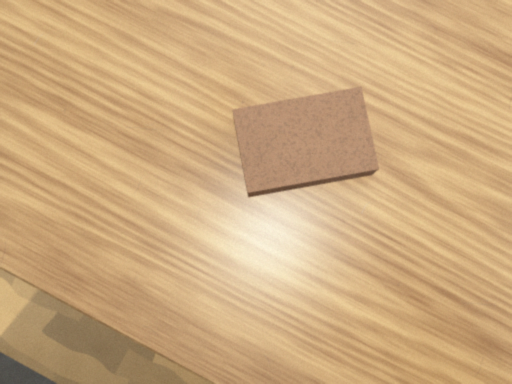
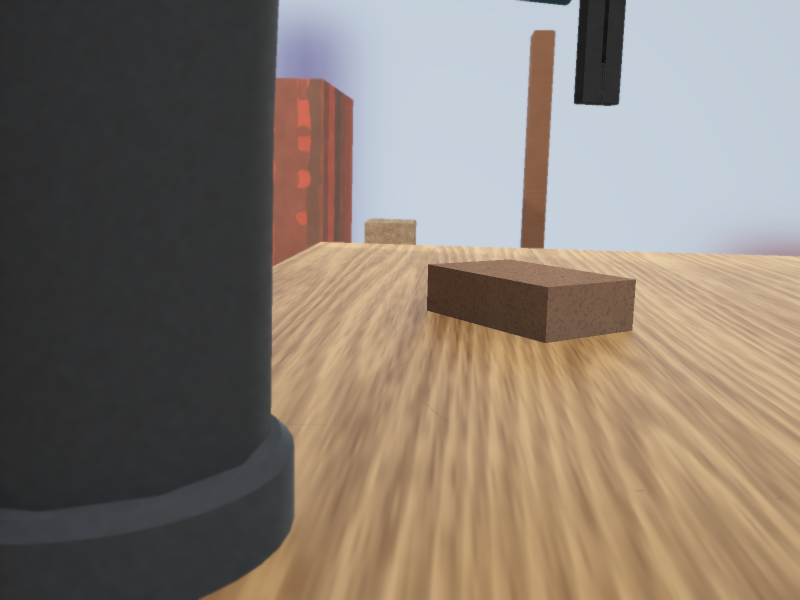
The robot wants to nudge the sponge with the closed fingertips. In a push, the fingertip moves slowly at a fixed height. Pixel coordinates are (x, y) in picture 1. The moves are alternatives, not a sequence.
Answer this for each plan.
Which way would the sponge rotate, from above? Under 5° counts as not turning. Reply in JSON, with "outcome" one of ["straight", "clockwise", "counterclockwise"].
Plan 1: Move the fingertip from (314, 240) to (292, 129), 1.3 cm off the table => {"outcome": "clockwise"}
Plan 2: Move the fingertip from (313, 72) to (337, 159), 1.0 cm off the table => {"outcome": "clockwise"}
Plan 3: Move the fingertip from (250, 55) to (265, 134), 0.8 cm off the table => {"outcome": "counterclockwise"}
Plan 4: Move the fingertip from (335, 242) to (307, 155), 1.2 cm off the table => {"outcome": "straight"}
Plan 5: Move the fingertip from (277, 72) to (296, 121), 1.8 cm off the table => {"outcome": "straight"}
